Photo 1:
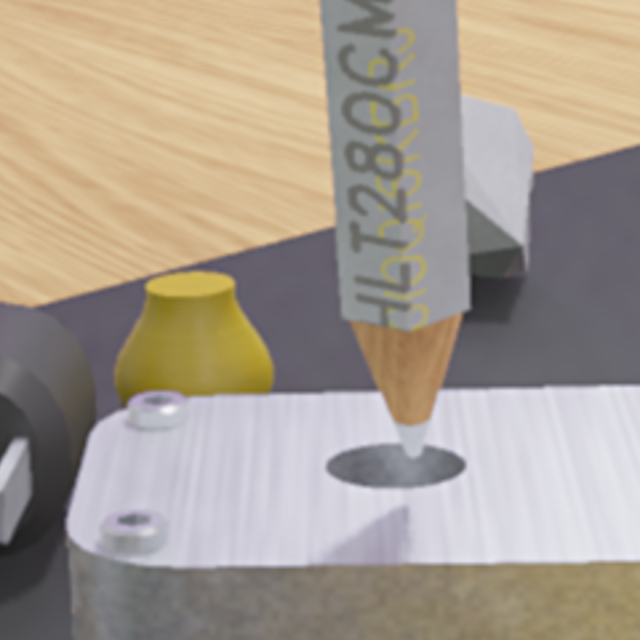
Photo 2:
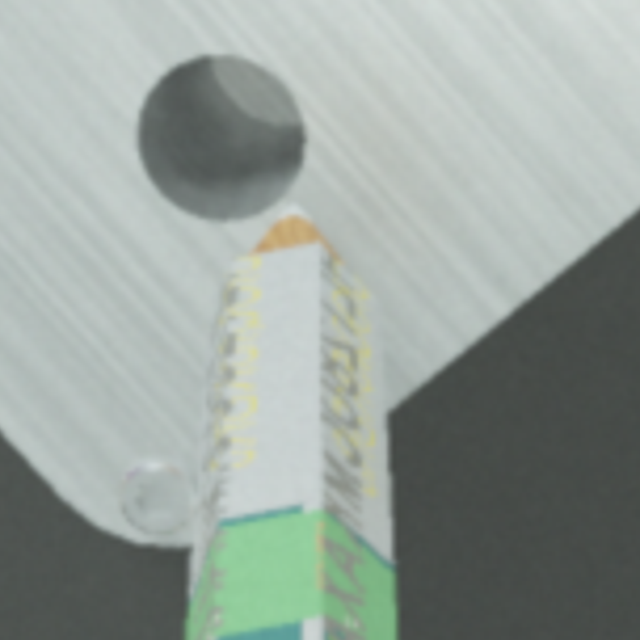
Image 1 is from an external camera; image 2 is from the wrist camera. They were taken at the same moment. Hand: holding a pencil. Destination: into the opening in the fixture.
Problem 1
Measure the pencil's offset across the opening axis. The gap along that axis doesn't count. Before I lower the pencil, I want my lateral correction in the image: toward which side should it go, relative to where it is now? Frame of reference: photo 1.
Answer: The left.
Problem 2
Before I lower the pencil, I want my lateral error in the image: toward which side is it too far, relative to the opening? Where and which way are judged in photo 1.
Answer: The right.
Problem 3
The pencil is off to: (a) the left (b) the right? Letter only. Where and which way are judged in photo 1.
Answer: b
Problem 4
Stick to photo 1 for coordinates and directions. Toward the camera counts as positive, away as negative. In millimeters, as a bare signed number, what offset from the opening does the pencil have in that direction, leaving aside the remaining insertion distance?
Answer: 6
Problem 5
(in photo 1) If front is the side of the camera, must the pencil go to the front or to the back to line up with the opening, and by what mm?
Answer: To the back, 6 mm.
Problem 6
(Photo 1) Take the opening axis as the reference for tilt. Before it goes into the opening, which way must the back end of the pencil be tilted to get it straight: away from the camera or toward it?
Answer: The back end must be tilted 14.3° away from the camera.
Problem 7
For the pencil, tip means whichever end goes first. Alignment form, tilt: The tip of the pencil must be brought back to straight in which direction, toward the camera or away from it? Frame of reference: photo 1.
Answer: The tip must be brought back 14.3° toward the camera.
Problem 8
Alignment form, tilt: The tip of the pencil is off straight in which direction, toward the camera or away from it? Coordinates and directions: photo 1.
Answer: The tip is off straight by 14.3° away from the camera.
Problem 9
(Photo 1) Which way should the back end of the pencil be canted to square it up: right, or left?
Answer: It should be canted right.
